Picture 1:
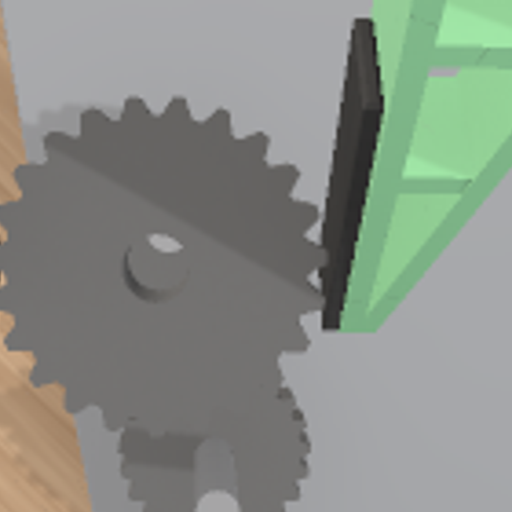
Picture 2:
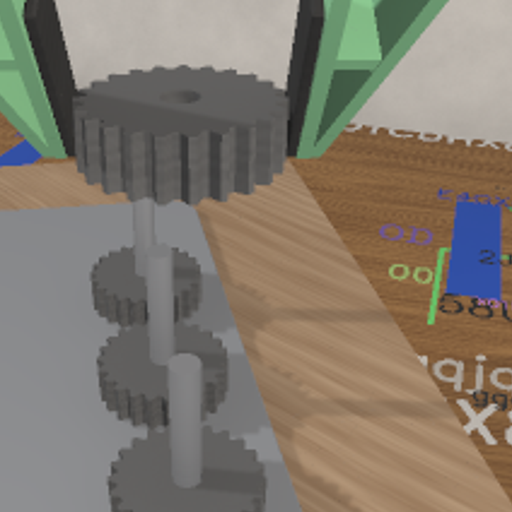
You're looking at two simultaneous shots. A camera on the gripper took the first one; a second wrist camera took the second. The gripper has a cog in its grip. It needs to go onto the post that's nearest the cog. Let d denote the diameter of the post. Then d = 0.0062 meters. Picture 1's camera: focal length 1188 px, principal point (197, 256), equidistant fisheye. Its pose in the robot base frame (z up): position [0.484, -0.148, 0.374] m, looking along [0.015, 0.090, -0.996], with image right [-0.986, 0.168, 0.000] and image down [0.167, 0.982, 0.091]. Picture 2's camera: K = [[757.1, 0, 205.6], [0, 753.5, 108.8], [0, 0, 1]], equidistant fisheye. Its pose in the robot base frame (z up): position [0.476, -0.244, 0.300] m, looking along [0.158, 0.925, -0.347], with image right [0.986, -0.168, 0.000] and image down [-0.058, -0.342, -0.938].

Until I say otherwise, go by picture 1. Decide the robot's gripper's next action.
It's lined up and straight, so slide it straight on.
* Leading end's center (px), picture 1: (159, 258)
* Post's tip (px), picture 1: (168, 229)
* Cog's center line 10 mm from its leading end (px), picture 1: (155, 268)
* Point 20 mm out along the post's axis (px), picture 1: (164, 241)
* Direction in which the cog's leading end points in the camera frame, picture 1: [0.00, -0.09, 1.00]
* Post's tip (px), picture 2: (184, 363)
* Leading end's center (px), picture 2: (180, 157)
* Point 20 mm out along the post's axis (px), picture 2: (182, 272)
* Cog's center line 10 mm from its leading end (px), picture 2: (180, 97)
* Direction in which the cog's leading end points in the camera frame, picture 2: [0.00, 0.94, 0.35]
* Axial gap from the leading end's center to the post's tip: 41.2 mm
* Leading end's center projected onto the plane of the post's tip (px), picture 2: (184, 363)
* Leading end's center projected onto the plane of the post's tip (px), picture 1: (168, 230)
